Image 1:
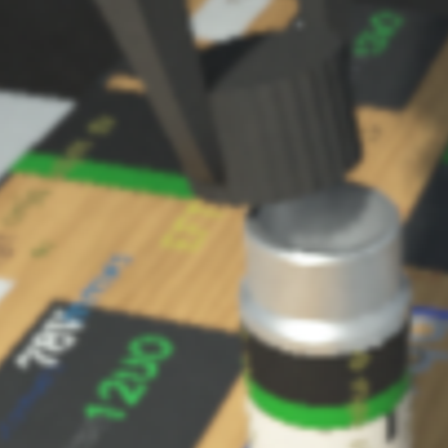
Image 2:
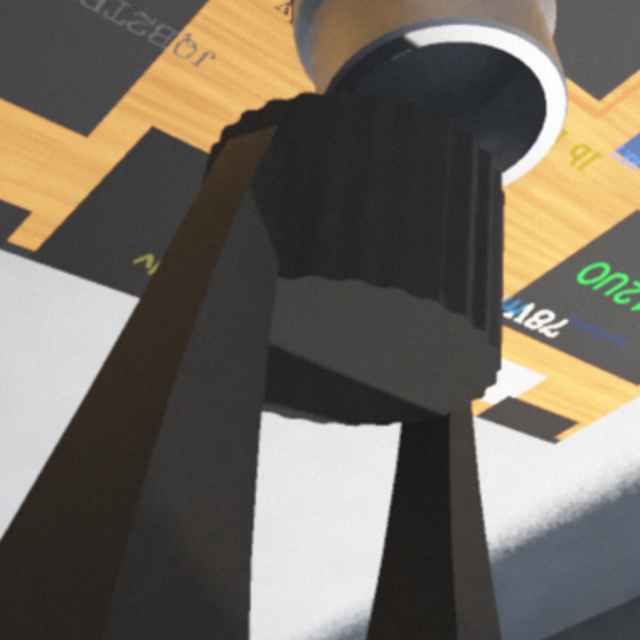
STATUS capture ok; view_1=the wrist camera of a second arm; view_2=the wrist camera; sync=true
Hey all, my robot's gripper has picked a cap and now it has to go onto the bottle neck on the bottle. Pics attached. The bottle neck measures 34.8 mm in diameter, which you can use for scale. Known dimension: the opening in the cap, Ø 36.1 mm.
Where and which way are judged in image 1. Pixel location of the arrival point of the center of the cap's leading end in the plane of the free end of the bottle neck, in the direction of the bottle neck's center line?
(278, 194)

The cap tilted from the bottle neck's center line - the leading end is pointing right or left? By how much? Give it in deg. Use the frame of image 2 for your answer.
11° right

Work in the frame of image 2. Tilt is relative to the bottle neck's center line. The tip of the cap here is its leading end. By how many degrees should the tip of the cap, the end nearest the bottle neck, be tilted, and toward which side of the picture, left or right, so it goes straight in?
11° to the left

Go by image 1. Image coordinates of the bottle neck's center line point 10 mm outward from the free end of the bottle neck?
(321, 175)

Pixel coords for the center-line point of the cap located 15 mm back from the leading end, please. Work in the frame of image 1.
(262, 105)

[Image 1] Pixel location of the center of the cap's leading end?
(277, 169)

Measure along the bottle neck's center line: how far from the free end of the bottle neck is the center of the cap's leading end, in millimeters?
6.4 mm

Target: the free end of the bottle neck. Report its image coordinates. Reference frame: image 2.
(446, 123)

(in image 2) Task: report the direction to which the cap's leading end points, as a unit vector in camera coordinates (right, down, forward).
[0.04, -0.82, 0.57]

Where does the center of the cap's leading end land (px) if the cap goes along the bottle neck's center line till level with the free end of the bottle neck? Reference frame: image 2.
(354, 156)

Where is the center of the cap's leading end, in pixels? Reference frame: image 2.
(357, 190)

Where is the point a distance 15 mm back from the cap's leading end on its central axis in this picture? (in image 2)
(345, 286)

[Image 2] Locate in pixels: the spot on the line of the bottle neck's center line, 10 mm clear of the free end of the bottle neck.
(456, 176)

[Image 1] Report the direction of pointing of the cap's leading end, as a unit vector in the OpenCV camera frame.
[0.18, 0.84, 0.51]

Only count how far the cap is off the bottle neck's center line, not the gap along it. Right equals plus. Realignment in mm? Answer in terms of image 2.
13.3 mm

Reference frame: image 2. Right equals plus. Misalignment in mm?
-13.3 mm

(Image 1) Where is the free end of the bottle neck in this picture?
(322, 215)

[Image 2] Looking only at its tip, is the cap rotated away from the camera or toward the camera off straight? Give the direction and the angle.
Toward the camera, 5°

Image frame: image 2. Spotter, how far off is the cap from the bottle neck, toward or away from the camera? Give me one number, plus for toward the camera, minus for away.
-3.8 mm

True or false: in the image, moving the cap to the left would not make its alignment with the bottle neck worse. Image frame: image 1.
False

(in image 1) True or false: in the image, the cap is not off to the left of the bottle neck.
False
